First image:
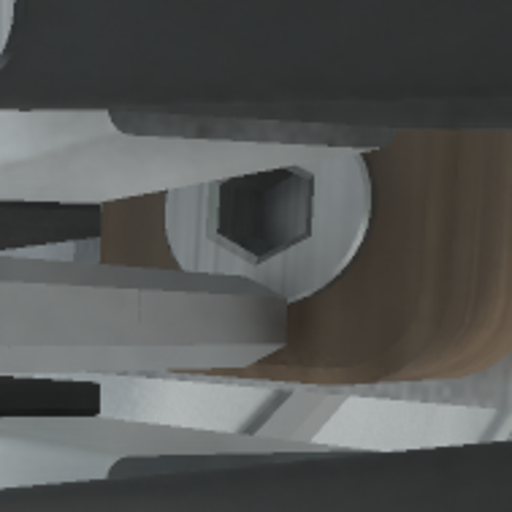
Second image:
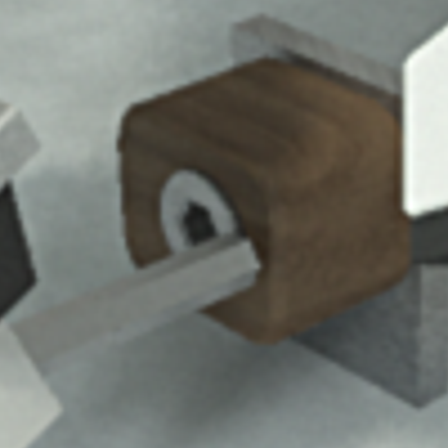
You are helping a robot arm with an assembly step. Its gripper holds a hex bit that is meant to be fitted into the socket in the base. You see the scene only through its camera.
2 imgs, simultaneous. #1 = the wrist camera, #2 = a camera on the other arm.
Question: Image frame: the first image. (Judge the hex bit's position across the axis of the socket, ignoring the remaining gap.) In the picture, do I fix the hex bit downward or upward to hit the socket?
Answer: Fix it upward in the picture.
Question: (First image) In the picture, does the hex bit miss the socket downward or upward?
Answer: It misses downward in the picture.
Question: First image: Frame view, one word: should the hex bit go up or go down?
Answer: up
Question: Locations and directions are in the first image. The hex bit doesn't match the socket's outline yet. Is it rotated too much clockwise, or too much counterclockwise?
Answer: It's rotated too much counterclockwise.
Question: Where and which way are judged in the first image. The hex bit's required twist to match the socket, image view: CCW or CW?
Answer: CW
